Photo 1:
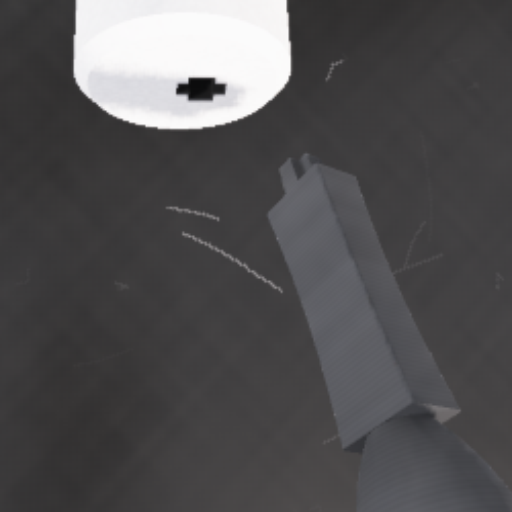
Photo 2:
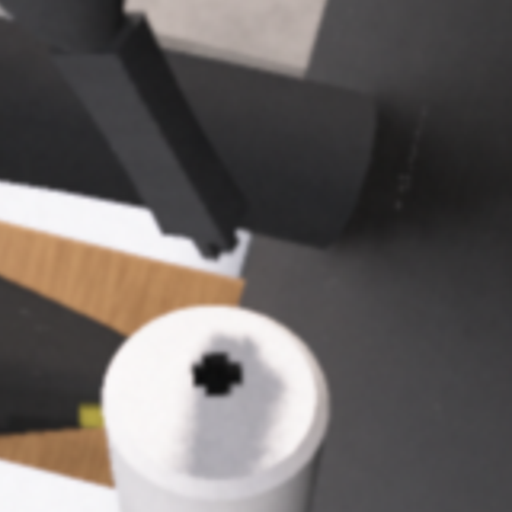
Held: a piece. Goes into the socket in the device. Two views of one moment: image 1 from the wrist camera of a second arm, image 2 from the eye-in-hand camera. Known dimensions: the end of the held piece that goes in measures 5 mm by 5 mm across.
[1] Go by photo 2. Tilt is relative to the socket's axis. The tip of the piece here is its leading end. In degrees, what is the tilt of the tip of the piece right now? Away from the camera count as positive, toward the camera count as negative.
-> -7°

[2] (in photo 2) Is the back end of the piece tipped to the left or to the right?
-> left

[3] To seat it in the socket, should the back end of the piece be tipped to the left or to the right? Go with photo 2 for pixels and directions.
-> right

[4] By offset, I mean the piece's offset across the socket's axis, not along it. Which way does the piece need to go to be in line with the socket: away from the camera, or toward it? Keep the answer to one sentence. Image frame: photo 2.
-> It needs to go toward the camera.

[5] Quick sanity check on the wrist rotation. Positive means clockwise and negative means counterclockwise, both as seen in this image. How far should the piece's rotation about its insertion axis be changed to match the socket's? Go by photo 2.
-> -32°

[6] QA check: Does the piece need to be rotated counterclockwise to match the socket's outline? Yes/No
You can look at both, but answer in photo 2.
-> Yes
